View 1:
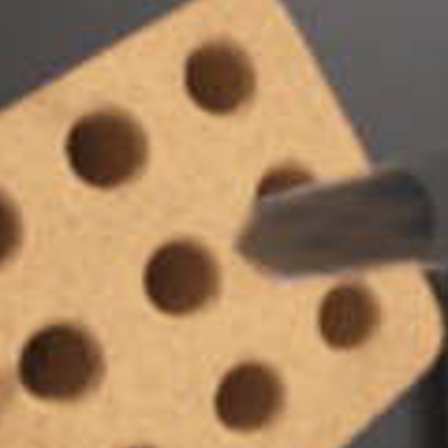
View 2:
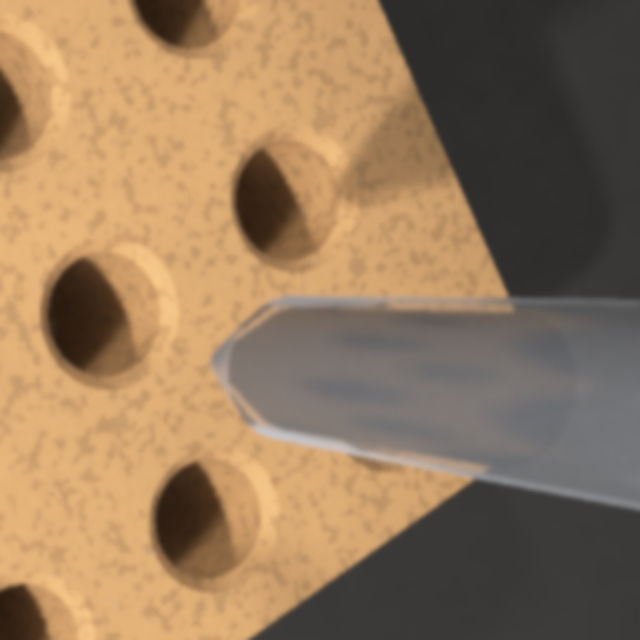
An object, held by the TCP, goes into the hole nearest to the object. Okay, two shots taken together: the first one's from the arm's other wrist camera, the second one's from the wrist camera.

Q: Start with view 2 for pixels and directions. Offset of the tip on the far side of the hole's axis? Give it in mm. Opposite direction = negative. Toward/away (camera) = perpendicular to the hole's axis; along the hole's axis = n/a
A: +0.3

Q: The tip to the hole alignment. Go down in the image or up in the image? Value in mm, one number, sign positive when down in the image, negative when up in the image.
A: -6.5

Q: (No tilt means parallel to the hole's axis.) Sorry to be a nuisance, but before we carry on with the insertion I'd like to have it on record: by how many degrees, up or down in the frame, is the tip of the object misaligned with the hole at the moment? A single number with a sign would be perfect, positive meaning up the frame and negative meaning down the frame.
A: +4°

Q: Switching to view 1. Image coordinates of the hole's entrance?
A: [181, 279]

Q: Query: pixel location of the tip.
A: [241, 245]

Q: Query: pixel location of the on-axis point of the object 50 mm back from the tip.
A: [430, 210]

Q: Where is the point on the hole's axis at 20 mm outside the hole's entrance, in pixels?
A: [228, 281]

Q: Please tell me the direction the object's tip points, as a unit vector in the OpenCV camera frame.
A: [-0.29, 0.13, 0.95]

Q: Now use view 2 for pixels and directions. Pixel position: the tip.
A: [224, 361]

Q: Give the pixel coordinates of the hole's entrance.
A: [110, 313]

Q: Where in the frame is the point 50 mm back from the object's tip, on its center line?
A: [569, 396]

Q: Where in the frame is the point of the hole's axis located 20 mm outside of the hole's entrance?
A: [187, 305]

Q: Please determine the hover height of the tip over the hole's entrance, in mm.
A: 26.9 mm

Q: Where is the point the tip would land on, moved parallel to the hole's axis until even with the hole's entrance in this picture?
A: [115, 365]

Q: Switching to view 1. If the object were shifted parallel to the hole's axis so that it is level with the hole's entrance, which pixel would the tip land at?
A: [176, 248]
